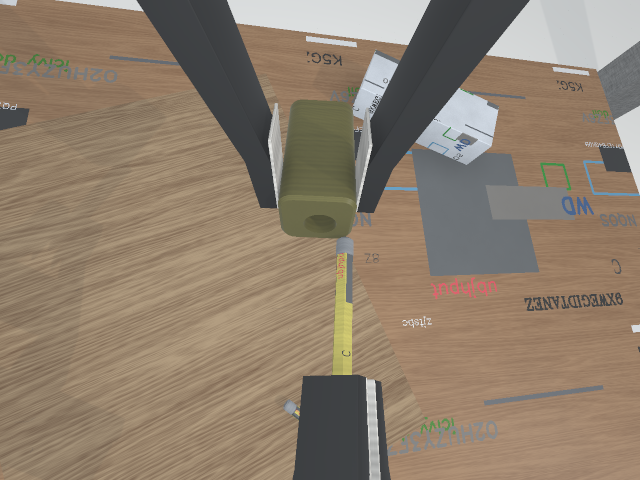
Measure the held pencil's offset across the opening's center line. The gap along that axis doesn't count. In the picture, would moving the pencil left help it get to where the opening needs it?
Yes

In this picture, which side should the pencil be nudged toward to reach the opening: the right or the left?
It should be nudged toward the left.

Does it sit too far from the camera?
Yes.

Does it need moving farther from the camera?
No.

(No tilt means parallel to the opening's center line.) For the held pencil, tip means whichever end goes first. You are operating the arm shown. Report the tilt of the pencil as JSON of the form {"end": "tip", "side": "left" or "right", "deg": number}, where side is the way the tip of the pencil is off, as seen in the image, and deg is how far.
{"end": "tip", "side": "right", "deg": 2}
